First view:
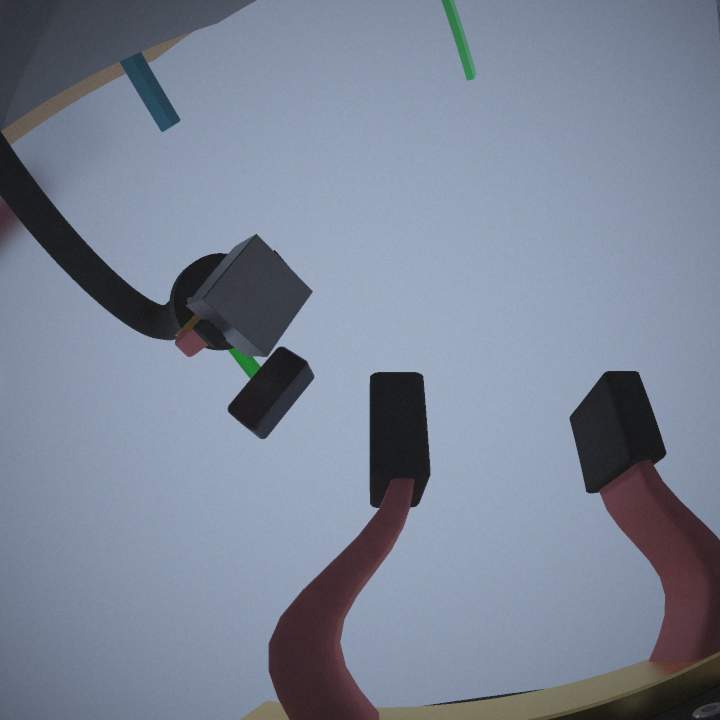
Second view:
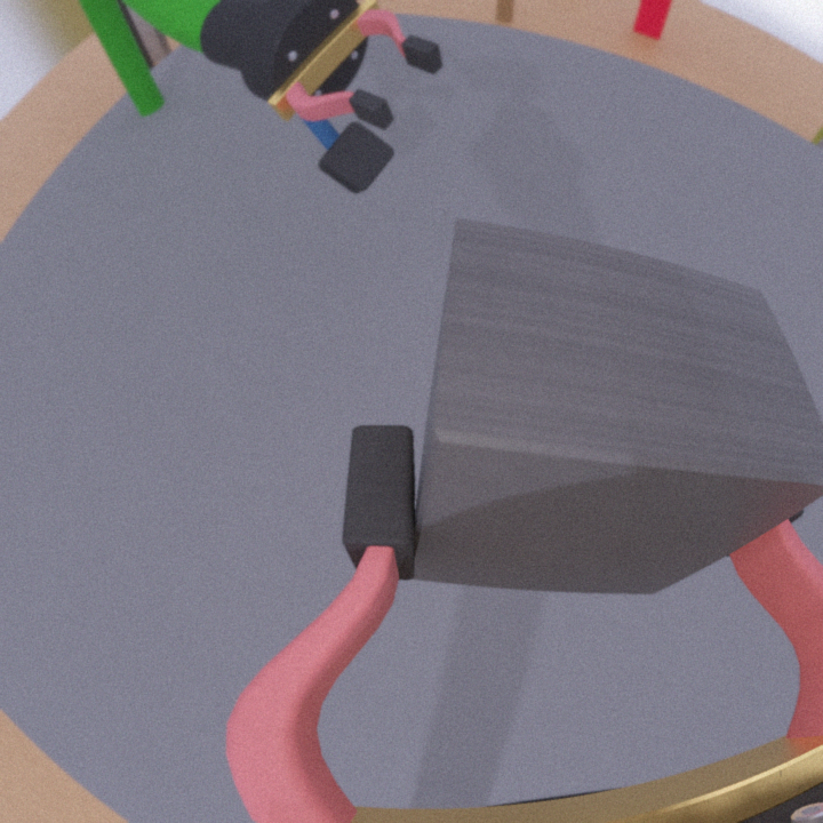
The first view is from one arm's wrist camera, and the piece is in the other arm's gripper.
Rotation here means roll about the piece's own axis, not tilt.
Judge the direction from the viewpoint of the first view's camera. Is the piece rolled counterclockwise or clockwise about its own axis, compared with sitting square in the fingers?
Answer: counterclockwise
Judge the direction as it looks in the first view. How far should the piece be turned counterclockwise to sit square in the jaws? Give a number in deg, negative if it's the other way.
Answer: -5
